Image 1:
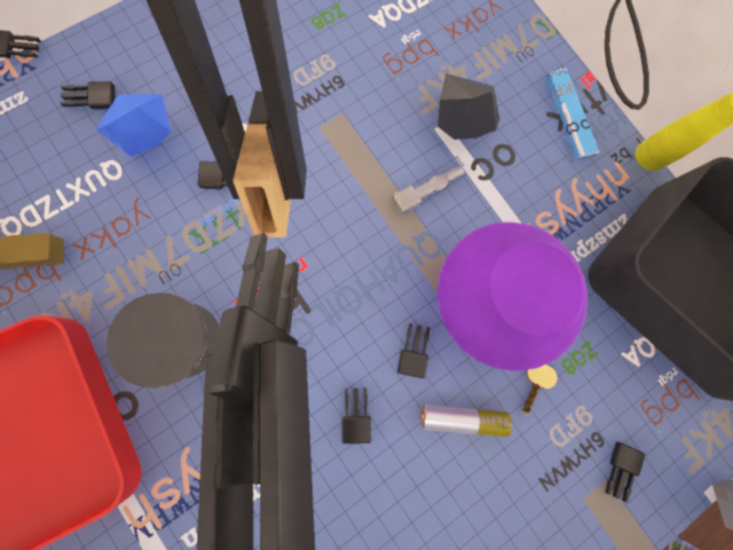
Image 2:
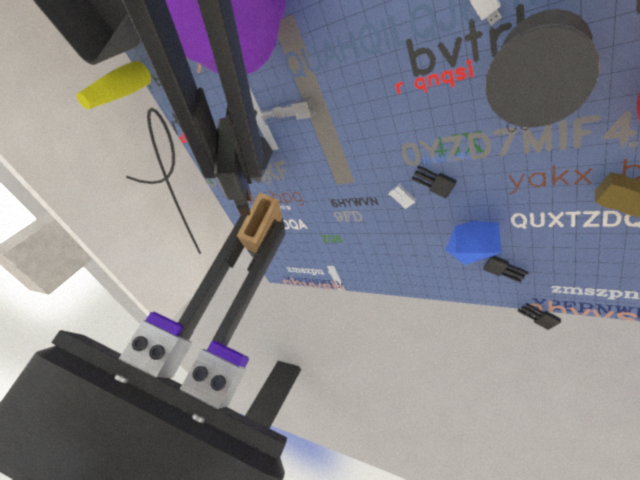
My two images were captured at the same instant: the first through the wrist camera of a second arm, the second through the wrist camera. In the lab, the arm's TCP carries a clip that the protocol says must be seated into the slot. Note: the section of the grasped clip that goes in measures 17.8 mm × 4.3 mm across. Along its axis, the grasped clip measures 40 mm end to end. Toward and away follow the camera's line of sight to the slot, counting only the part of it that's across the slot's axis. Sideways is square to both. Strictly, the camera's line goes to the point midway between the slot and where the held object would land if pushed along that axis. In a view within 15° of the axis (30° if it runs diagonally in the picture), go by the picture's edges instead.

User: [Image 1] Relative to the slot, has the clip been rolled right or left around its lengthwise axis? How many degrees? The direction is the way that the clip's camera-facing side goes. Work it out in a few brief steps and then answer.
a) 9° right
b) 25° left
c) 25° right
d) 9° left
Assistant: Across its tip, its midline runs from [269, 253] to [282, 249]
Matched to the slot, that would run from [268, 251] to [284, 251]
So it's rolled about 25° left
=> b
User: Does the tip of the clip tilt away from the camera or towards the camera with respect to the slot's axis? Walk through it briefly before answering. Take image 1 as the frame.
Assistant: Tip at [276, 251]
30 mm back along its center line: [257, 359]
If it were straight, that would be at [260, 358]
The difference has a component of 1.8 px away from the camera
At about 1.67 px/mm, that's 1.8 / 1.67 = 1.1 mm
Its tail end leans asin(1.1 / 30) = 2° that way, so its tip points towards the camera
=> towards
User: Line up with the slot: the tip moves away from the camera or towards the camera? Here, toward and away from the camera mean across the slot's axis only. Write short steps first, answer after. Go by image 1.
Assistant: Image 1: tip at [276, 251], slot at [261, 211]
Image 2: tip at [246, 197], slot at [257, 217]
Let g be the gap along the axis, d the offset away from image 1's camera, and s the offset to the right in image 1
s ≈ 5.5 mm
In image 1 it looks 9.5 mm out along the axis: 0.76 g + 0.65 d - 0.02 s = 9.5
In image 2 it looks -1.0 mm across the axis (right is positive): 0.92 d - 0.4 s = -1.0
Solving: g = 11.5 mm, d = 1.3 mm
=> towards
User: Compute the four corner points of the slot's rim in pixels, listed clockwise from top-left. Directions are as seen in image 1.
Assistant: [243, 186], [263, 186], [277, 233], [259, 233]
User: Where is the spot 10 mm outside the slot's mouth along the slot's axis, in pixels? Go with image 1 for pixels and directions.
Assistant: [256, 240]
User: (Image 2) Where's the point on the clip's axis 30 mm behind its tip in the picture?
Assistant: [232, 161]
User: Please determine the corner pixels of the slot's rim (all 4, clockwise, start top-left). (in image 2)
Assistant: [261, 197], [272, 201], [253, 238], [243, 233]
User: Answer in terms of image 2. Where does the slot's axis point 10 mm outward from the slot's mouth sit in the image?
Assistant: [253, 209]
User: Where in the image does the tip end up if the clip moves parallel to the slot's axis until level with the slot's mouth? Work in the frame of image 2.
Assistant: [250, 207]
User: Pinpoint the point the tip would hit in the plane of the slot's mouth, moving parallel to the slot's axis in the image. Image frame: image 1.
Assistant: [281, 218]
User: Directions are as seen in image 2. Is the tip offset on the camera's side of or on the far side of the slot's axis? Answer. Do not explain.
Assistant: far side
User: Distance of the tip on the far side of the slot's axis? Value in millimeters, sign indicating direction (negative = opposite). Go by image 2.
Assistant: 5.6
